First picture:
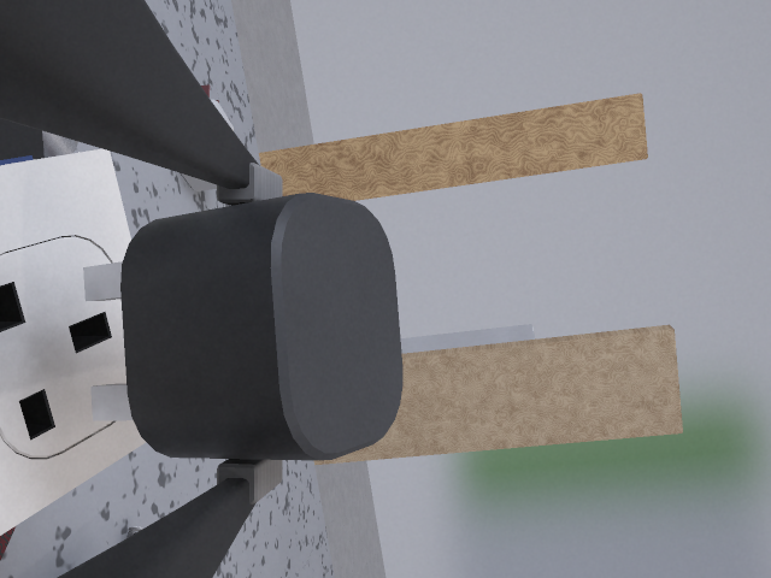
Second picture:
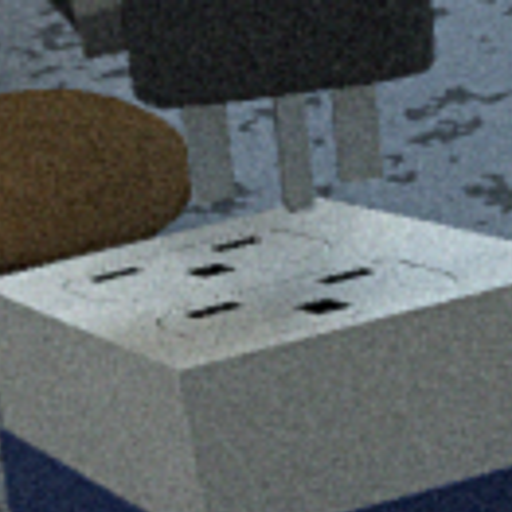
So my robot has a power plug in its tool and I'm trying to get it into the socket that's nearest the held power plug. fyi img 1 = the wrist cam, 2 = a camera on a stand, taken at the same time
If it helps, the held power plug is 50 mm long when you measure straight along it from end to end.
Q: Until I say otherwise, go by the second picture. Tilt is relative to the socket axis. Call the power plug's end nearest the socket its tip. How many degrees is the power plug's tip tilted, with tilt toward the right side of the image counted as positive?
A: -4°
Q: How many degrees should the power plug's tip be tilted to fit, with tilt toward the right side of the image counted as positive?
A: 4°
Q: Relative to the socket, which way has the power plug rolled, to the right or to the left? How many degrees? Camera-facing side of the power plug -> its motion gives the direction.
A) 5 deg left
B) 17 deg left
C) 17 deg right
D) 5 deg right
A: B
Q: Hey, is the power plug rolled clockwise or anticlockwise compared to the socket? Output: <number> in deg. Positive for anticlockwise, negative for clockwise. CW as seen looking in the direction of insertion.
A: -17
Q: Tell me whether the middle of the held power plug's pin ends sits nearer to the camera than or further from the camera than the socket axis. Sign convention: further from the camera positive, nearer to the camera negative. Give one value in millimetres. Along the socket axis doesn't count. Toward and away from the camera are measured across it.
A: -4.2
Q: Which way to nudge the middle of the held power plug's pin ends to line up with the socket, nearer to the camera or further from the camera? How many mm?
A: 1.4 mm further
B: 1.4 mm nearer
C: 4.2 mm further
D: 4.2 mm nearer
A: C
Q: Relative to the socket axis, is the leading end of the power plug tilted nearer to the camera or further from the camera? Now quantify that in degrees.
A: 0 deg
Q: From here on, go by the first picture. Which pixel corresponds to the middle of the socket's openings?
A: (62, 344)
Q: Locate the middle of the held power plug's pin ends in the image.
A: (133, 340)
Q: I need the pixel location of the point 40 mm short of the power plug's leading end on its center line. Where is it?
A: (300, 326)
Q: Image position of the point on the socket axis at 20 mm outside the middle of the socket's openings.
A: (134, 345)
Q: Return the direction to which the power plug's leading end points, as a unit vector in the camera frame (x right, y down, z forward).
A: [-0.88, 0.09, 0.47]
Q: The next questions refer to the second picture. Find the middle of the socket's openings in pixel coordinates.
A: (303, 300)
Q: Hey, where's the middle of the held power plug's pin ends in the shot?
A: (293, 200)
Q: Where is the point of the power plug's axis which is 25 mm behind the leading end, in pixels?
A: (276, 22)
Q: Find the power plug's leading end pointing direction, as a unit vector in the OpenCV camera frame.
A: [0.12, 0.91, 0.40]
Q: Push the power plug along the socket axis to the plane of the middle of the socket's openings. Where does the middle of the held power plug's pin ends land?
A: (310, 304)
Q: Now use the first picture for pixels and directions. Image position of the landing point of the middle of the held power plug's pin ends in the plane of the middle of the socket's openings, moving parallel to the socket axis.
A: (79, 339)
